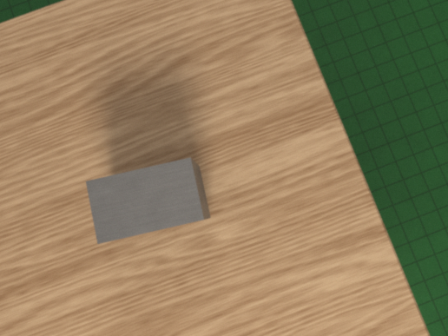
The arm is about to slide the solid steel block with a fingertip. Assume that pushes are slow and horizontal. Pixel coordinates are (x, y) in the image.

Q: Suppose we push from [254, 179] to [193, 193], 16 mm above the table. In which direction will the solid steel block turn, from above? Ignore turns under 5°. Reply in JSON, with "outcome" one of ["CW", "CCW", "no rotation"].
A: {"outcome": "no rotation"}
